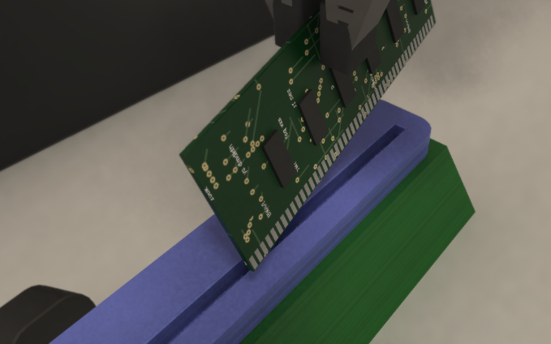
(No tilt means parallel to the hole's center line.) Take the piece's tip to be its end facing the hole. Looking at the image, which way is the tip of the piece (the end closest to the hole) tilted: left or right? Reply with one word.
right

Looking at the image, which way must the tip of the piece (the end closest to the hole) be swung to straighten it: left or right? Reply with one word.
left

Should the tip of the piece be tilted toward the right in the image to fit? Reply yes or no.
no

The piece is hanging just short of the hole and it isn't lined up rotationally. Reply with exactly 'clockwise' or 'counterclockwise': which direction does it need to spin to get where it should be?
clockwise

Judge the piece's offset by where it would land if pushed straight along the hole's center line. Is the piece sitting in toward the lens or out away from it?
out

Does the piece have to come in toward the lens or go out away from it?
in

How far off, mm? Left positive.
-16 mm

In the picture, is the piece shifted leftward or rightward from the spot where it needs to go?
It's shifted rightward.
